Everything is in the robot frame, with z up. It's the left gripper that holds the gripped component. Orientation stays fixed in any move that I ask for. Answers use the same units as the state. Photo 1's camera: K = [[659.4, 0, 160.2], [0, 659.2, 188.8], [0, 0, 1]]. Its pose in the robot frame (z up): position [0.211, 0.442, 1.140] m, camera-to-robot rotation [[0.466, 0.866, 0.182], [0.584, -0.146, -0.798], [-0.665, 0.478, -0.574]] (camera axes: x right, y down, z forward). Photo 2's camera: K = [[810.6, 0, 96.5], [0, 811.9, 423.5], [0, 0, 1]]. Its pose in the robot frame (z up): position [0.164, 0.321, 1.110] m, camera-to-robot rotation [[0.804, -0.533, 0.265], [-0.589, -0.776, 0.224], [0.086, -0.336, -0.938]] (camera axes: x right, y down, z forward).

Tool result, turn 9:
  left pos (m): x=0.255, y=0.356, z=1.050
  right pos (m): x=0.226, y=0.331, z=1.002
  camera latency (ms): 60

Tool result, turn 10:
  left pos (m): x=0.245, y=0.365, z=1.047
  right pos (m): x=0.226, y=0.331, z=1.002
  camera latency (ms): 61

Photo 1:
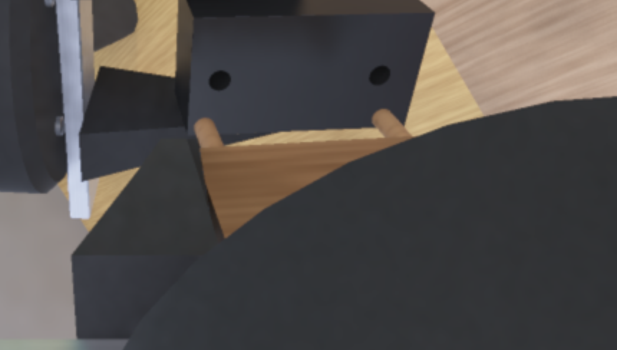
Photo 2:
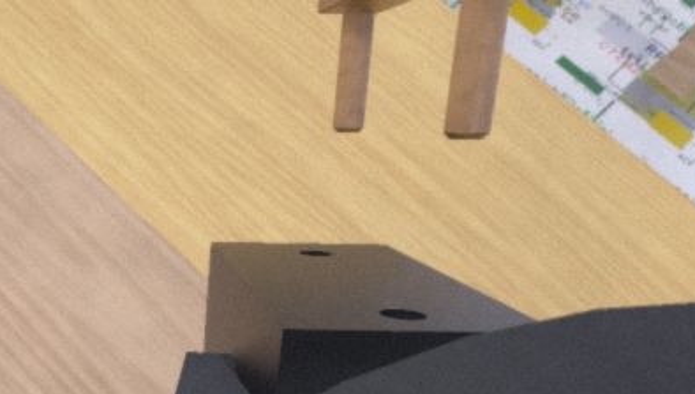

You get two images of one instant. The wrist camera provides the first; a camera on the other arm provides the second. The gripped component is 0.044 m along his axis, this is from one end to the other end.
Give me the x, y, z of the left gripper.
x=0.245, y=0.365, z=1.047
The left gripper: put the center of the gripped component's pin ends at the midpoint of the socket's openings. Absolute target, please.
x=0.240, y=0.357, z=1.029
